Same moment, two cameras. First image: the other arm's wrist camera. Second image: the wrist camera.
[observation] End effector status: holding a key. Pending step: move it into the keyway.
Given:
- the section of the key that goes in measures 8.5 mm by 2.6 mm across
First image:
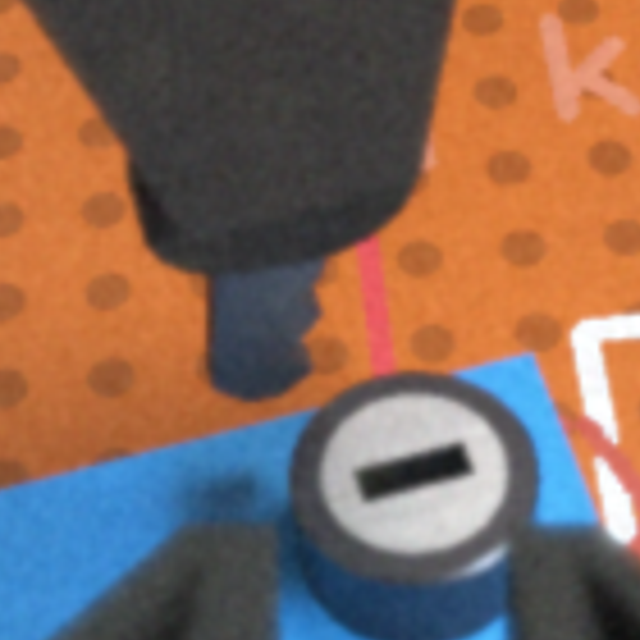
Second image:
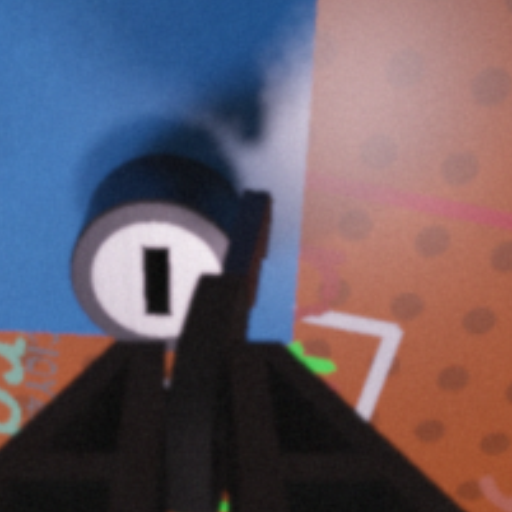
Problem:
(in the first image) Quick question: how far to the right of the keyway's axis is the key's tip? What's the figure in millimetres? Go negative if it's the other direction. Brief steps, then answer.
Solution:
Tip at (259, 386), keyway at (414, 472)
Gap along the axis ≈ 0.4 mm
Pushed straight in, it lands at (260, 389)
Its miss has a component of 144.7 px left
Scale that way ≈ 12.61 px/mm
Offset = 144.7 / 12.61 = 11.5 mm
Answer: -11.5
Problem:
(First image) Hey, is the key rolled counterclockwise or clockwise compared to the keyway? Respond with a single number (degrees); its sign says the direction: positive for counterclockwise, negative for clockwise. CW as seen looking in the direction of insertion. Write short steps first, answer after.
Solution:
Across its tip, its midline runs from (244, 389) to (275, 383)
Matched to the keyway, that would run from (244, 389) to (275, 383)
So it's rolled about 0°
Answer: 0
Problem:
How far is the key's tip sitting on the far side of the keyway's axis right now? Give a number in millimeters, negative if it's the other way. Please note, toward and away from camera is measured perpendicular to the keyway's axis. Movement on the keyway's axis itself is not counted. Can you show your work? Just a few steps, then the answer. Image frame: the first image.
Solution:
The first image: tip at (259, 386), keyway at (414, 472)
The second image: tip at (260, 209), keyway at (157, 281)
Let g be the gap along the axis, d the offset away from the first image's camera, and s the offset to the right in the first image
s ≈ -11.5 mm
In the first image it looks 7.1 mm out along the axis: 0.54 g + 0.84 d + 0.07 s = 7.1
In the second image it looks 8.8 mm across the axis (right is positive): 1.0 d + 0.03 s = 8.8
Solving: g = 0.4 mm, d = 9.1 mm
Answer: +9.1
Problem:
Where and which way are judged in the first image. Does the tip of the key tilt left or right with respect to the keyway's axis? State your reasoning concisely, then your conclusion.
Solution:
Tip at (259, 386)
20 mm back along its center line: (270, 234)
If it were straight, that would be at (231, 215)
The difference has a component of 36.9 px right
At about 14.48 px/mm, that's 36.9 / 14.48 = 2.5 mm
Its rear end leans asin(2.5 / 20) = 7° that way, so its tip points left
Answer: left
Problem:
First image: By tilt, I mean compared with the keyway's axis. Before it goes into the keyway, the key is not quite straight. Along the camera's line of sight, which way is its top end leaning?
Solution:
Toward the camera
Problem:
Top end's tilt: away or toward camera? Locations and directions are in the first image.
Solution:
toward
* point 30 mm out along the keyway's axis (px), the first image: (407, 207)
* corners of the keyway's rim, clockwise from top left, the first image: (352, 469), (463, 440), (476, 474), (363, 504)
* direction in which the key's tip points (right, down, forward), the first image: [-0.11, 0.34, 0.93]
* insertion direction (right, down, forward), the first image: [0.03, 0.41, 0.91]
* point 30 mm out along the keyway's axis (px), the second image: (116, 463)
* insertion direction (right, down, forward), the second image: [0.09, -0.66, 0.74]
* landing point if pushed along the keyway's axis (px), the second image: (260, 207)
